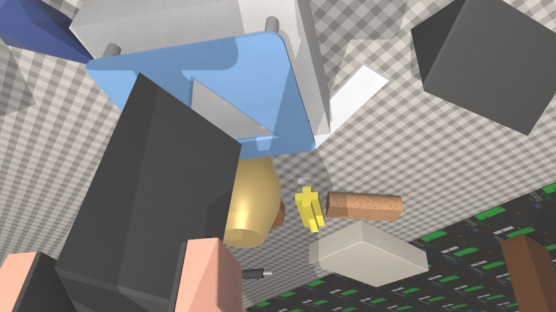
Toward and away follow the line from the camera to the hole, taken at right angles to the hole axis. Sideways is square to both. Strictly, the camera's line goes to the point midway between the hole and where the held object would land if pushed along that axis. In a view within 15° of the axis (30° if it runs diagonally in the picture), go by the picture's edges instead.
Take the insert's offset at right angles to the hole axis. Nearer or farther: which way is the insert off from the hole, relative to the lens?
Nearer
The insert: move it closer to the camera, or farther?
Farther
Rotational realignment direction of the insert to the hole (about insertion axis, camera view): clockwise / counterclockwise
counterclockwise
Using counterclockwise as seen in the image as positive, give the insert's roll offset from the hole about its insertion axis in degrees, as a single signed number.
-3
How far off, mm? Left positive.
16.2 mm
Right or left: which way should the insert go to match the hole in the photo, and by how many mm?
Right, 16.2 mm
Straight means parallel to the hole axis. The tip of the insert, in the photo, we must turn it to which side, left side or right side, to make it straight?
left
